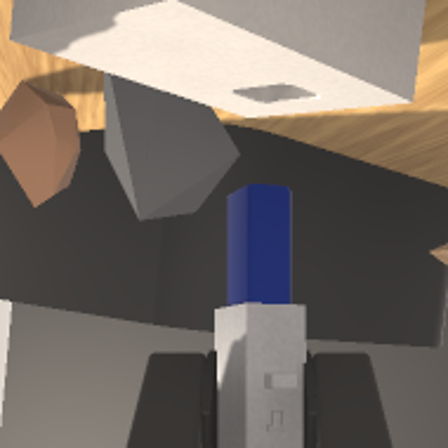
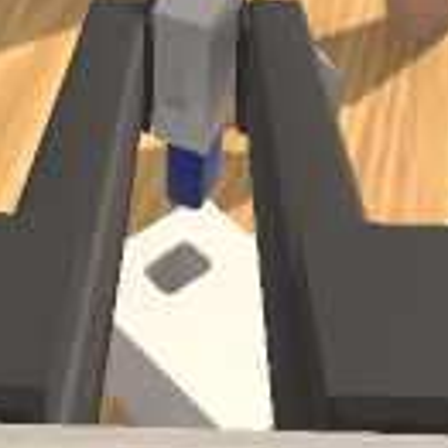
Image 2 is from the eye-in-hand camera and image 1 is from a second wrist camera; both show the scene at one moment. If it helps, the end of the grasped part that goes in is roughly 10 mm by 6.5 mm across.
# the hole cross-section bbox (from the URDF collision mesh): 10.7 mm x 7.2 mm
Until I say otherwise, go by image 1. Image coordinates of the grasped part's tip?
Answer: (258,191)
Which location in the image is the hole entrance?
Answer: (275,94)
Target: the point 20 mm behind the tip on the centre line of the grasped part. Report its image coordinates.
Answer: (258,333)
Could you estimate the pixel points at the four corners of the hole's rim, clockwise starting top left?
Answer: (228,91), (287,83), (324,97), (265,104)
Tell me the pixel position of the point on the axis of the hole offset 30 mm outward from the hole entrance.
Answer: (250,321)
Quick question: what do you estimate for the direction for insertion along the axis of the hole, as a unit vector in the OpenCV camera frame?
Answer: [0.11, -0.99, -0.07]
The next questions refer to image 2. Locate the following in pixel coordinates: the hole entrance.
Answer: (177,267)
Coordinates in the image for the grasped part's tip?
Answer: (193,184)
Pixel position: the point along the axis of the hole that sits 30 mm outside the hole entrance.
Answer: (201,136)
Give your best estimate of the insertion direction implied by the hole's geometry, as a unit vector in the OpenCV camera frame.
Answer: [-0.13, 0.78, 0.61]
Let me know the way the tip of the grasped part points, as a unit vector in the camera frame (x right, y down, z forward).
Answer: [-0.02, 0.73, 0.69]
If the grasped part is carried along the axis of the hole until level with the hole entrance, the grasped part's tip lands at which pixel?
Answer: (184,233)
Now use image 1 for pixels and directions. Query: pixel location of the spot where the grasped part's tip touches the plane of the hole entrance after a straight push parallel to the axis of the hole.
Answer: (267,106)
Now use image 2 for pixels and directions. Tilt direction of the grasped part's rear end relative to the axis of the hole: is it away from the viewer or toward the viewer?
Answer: toward
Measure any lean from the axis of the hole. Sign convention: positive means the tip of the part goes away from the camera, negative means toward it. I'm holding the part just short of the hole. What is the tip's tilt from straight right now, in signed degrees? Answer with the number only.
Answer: 6
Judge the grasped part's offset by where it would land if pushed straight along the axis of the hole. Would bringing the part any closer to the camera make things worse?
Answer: No
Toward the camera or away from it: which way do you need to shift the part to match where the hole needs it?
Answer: Toward
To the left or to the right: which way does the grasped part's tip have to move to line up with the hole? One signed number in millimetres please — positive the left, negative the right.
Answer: 0
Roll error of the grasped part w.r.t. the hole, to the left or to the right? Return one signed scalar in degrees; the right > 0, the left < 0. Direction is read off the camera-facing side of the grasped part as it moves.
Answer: 24
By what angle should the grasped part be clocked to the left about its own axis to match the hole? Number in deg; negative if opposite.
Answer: 24
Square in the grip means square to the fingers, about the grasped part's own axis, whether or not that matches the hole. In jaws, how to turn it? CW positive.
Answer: -23°
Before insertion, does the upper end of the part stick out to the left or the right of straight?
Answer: left
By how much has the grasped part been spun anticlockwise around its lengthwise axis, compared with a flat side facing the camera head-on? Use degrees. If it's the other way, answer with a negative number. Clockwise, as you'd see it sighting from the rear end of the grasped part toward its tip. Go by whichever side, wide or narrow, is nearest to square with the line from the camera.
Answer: -22
